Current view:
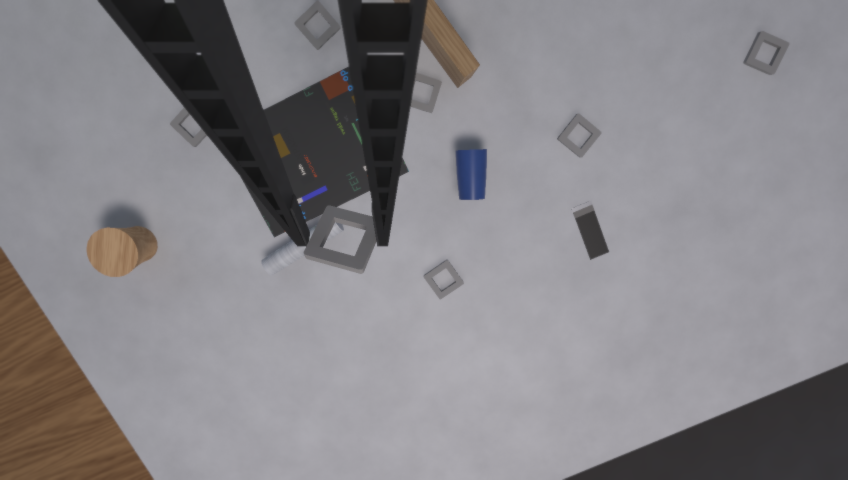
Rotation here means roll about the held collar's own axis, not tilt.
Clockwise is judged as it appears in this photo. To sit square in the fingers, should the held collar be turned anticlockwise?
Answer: Yes
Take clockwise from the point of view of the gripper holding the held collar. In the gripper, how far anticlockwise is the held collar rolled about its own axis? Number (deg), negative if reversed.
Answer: -16.5
